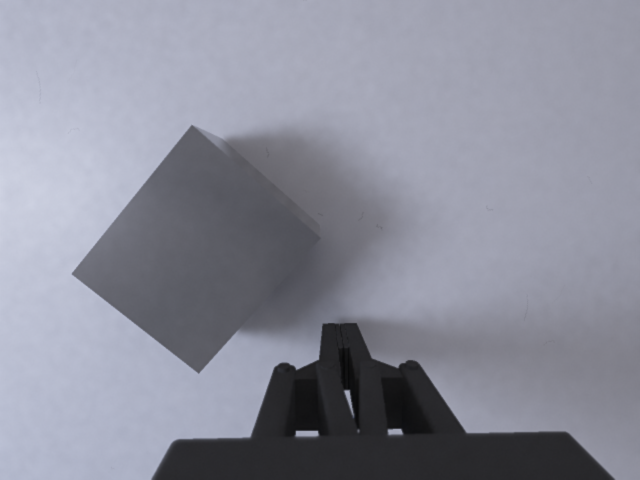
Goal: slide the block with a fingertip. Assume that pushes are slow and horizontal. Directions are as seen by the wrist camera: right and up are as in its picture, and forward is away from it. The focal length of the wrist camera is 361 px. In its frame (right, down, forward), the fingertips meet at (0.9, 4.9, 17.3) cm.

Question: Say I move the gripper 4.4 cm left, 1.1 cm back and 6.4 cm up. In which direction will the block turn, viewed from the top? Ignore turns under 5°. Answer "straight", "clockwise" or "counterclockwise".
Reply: counterclockwise

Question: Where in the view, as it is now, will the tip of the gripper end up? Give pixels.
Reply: (244, 205)

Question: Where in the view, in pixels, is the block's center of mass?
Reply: (211, 246)

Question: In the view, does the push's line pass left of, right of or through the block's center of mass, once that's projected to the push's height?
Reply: Right of it
